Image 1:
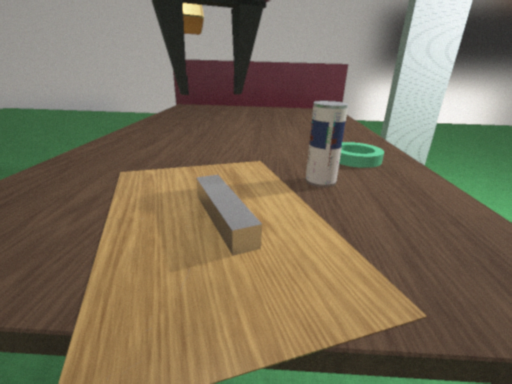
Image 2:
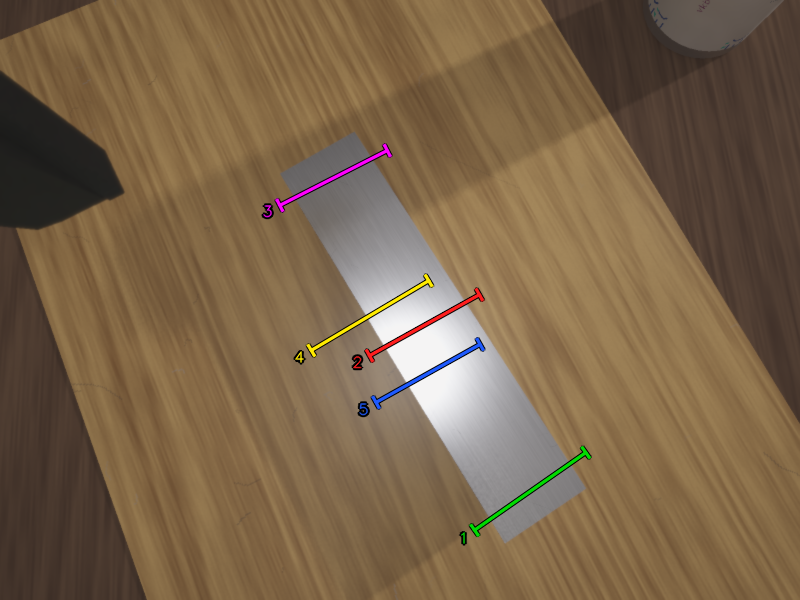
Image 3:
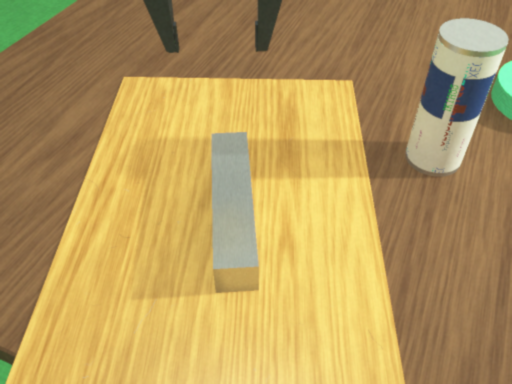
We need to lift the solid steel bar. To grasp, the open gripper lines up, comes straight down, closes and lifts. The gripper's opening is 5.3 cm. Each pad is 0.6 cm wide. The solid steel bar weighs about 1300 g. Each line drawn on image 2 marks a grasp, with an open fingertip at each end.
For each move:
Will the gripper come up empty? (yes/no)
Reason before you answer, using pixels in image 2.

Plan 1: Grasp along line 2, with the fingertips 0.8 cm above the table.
Open fingertips: [369, 355] and [479, 294]
Way in: clear.
The fingers overlap it by 2.4 cm from their tips.
Width at the pads: 3.3 cm
Once gripped, the pads press on it head-on.
Weight: about 1300 g
Center of mass: [422, 326], 0.1 cm horizontally from the middle of where it's gripped
The pads can hold that.
Answer: no
